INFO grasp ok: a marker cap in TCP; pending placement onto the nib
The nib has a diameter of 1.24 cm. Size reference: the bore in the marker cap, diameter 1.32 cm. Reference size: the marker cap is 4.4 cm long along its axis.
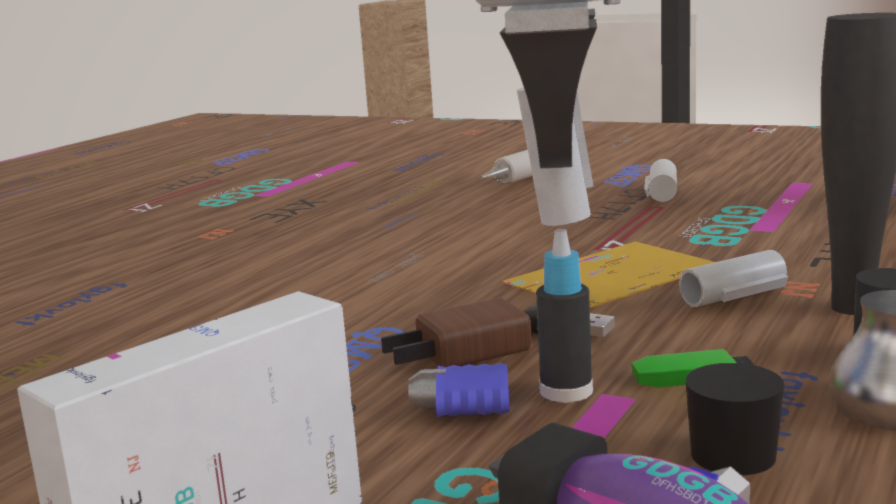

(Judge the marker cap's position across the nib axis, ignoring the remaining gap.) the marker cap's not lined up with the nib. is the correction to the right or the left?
to the left
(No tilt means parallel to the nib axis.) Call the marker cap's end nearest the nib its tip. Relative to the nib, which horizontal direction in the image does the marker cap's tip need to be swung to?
Left
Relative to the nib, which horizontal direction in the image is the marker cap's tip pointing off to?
Right
